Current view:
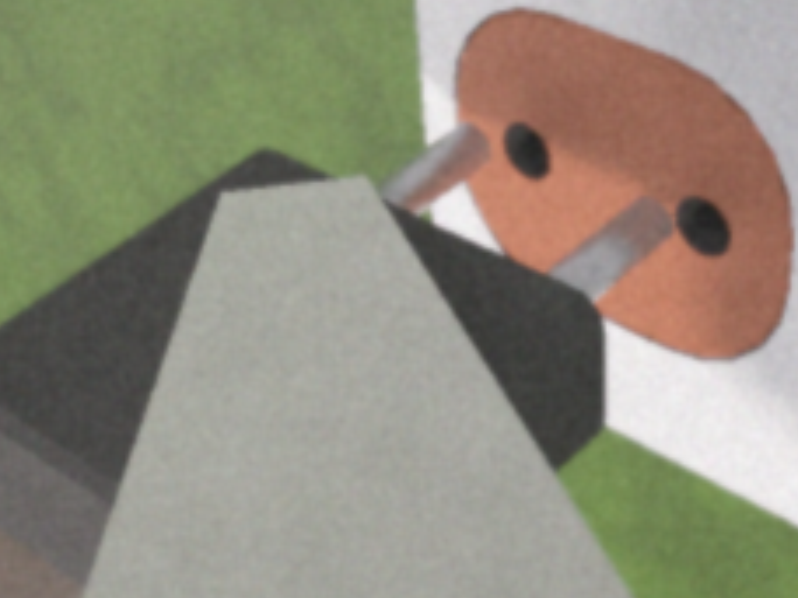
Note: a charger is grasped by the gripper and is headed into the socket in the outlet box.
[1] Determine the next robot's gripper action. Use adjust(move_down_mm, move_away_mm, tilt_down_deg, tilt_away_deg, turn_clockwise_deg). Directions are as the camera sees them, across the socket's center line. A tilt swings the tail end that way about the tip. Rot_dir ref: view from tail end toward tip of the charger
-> adjust(3.1, -1.1, -2, 1, -2)
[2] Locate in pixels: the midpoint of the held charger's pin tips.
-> (562, 177)
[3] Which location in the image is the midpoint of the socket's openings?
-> (611, 188)
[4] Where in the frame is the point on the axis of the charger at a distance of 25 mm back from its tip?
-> (365, 330)
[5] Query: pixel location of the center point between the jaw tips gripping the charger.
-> (311, 335)
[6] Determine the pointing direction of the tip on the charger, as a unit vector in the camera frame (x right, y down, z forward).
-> [0.69, -0.55, 0.46]
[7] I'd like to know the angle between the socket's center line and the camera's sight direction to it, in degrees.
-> 50
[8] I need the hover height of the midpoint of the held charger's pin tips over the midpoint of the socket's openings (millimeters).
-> 3
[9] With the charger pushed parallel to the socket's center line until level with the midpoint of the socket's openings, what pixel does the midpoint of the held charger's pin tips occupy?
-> (584, 162)
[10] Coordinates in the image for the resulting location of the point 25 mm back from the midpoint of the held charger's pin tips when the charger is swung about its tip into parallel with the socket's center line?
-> (354, 320)
